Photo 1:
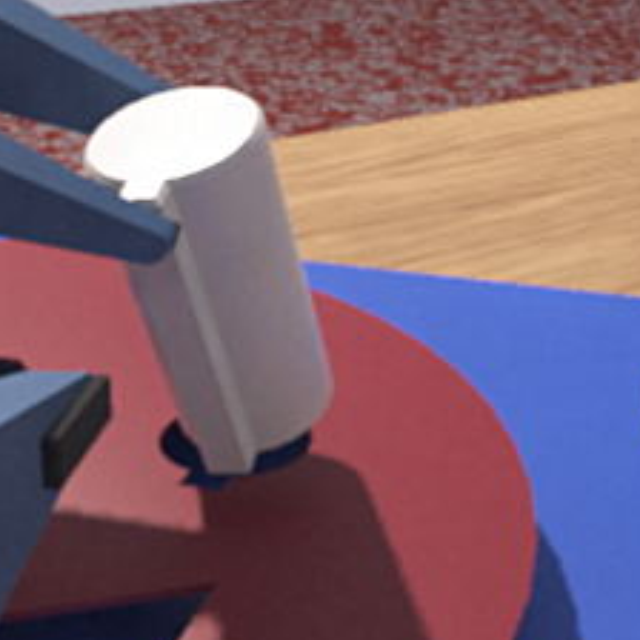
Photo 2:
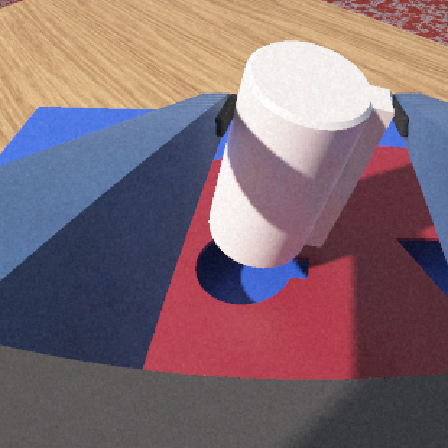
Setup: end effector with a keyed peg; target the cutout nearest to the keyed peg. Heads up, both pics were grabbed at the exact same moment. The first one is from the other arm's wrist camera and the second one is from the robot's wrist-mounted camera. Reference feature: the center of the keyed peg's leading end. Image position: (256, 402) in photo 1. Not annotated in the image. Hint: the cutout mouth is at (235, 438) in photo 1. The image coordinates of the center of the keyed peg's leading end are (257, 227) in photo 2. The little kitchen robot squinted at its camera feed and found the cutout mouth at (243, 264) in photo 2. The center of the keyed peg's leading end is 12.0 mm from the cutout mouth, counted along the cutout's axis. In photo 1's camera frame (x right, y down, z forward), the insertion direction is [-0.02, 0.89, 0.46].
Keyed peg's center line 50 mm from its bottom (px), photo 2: (297, 120)
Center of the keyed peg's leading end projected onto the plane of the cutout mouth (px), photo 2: (260, 250)
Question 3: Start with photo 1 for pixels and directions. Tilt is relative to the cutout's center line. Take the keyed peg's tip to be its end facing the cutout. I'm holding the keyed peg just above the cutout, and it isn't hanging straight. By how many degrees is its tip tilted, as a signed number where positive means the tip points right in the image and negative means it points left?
12°
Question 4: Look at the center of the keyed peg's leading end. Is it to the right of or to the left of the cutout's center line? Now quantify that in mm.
Right, 4.7 mm
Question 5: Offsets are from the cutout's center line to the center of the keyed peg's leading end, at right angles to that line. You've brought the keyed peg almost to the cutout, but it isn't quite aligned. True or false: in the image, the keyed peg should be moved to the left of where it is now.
True
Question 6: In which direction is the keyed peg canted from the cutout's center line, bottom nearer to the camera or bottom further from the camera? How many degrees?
Further, 13°
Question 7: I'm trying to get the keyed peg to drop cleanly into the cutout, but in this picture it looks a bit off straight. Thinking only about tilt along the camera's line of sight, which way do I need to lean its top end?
Away from the camera
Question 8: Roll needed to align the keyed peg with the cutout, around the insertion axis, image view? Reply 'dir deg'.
cw 3
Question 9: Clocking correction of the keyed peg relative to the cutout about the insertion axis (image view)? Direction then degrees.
CW 3 deg
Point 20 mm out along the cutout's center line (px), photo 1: (232, 354)
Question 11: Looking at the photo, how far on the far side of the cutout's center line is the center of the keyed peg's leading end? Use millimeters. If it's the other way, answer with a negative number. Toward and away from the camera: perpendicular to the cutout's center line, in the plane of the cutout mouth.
-6.8
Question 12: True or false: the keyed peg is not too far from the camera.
True
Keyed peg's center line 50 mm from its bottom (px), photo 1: (193, 200)
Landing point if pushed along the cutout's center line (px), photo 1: (258, 452)
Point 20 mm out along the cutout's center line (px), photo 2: (237, 224)
